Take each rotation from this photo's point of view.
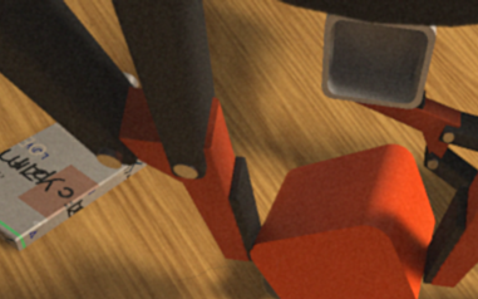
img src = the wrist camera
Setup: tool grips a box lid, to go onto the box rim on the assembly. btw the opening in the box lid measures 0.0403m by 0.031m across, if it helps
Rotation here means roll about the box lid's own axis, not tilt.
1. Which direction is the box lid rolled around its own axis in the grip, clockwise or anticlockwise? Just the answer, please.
anticlockwise
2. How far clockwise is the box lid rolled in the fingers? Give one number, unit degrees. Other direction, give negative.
-29
